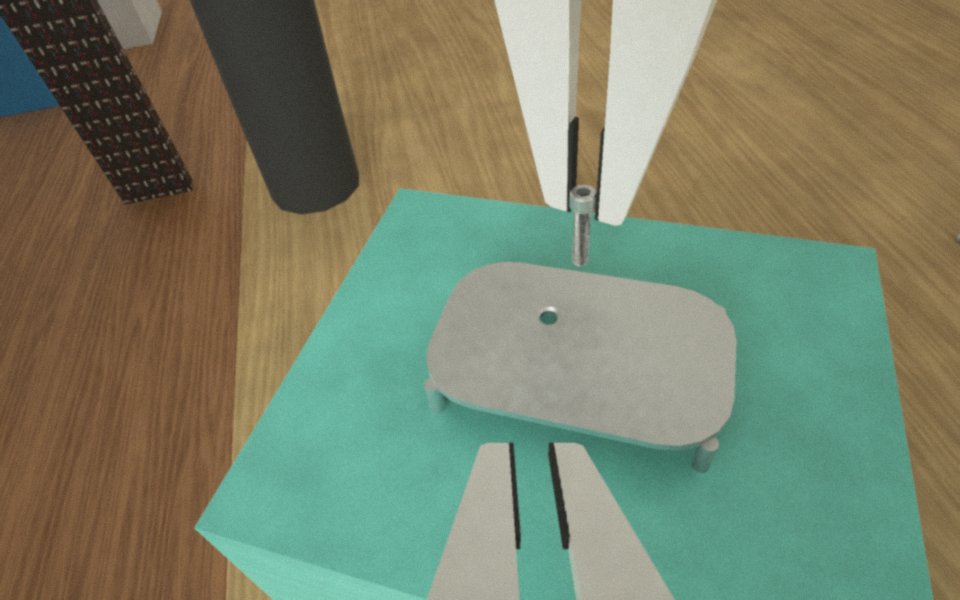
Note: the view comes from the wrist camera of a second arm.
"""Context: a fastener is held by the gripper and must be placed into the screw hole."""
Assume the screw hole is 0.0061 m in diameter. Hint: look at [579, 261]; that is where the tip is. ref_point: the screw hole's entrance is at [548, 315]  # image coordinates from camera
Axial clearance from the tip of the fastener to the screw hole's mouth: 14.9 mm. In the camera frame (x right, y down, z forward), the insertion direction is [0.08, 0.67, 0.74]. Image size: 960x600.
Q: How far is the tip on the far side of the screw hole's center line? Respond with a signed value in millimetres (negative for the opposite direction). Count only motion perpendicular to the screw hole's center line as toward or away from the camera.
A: 10.7
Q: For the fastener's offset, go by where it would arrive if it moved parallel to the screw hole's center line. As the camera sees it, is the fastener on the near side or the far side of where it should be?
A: the far side
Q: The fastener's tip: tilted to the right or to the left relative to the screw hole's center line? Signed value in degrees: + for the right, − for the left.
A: 0.0
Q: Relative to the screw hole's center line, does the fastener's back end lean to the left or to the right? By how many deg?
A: 0.0°
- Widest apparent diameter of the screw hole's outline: 18 px
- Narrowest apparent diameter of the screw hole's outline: 14 px
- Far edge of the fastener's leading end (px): [579, 255]
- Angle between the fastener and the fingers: 0.0°
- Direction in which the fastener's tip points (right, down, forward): [0.08, 0.67, 0.74]
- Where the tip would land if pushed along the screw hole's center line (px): [578, 292]
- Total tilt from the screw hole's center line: 0.0°
